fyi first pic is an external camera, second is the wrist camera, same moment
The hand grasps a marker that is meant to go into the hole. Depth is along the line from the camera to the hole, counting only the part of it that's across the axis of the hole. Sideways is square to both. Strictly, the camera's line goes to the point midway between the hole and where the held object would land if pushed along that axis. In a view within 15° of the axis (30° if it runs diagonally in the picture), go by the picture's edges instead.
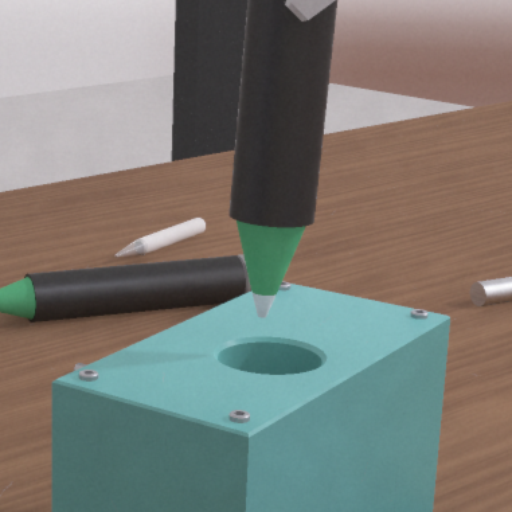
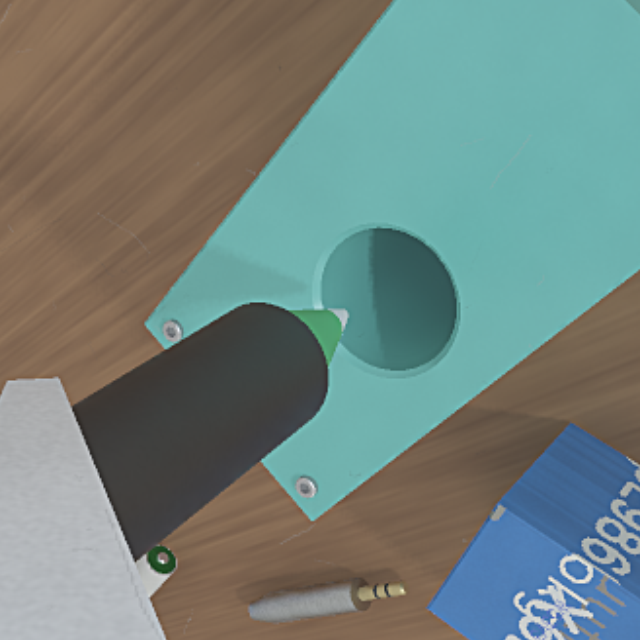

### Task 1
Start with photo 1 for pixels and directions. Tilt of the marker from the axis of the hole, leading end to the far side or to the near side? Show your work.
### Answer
Leading end at (261, 316)
50 mm back along its center line: (284, 86)
If it were straight, that would be at (272, 87)
The difference has a component of 1.5 px to the far side
At about 0.79 px/mm, that's 1.5 / 0.79 = 1.9 mm
Its rear end leans asin(1.9 / 50) = 2° that way, so its leading end points to the near side
Answer: Near side
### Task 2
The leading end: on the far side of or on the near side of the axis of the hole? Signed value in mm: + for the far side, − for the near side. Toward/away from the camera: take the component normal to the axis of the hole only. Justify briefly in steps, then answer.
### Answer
Photo 1: leading end at (261, 316), hole at (269, 355)
Photo 2: leading end at (342, 314), hole at (382, 303)
Let g be the gap along the axis, d the offset away from photo 1's camera, and s the offset to the right in photo 1
s ≈ -2.1 mm
In photo 1 it looks 8.2 mm out along the axis: 0.94 g + 0.33 d = 8.2
In photo 2 it looks 5.6 mm out along the axis: 0.56 g - 0.66 d - 0.51 s = 5.6
Solving: g = 8.6 mm, d = 0.4 mm
Answer: 0.4
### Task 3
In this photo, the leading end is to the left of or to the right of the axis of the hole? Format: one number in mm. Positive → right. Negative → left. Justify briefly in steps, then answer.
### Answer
Leading end at (261, 316), hole at (269, 355)
Gap along the axis ≈ 8.6 mm
Pushed straight in, it lands at (260, 353)
Its miss has a component of 9.8 px left
Scale that way ≈ 4.61 px/mm
Offset = 9.8 / 4.61 = 2.1 mm
Answer: -2.1
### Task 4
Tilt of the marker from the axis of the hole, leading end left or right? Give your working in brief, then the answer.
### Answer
Leading end at (261, 316)
50 mm back along its center line: (284, 86)
If it were straight, that would be at (272, 87)
The difference has a component of 11.3 px right
At about 4.88 px/mm, that's 11.3 / 4.88 = 2.3 mm
Its rear end leans asin(2.3 / 50) = 3° that way, so its leading end points left
Answer: Left
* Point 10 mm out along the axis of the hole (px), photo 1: (272, 311)
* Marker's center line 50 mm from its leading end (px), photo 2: (145, 453)
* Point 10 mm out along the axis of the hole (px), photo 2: (349, 325)
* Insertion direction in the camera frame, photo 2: [0.64, -0.44, 0.63]
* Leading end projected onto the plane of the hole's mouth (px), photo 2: (371, 295)
